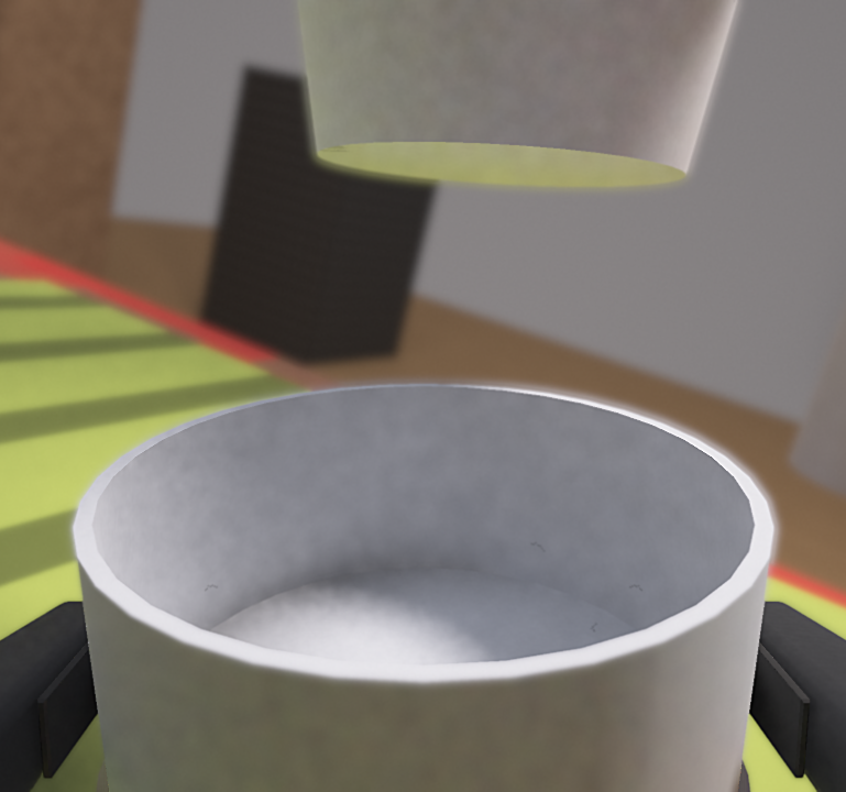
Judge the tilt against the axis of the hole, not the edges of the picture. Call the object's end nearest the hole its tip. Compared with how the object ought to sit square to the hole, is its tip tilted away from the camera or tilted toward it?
Toward it

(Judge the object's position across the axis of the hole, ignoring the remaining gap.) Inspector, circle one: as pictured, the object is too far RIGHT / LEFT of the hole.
Right

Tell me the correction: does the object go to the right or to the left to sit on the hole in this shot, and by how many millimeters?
To the left, 7.0 millimeters

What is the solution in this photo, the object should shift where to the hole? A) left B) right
A

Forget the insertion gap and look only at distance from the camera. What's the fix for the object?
Move it toward the camera.

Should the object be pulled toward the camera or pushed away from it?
pulled

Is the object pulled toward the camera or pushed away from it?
pushed

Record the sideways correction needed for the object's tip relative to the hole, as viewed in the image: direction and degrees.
Right, 3°
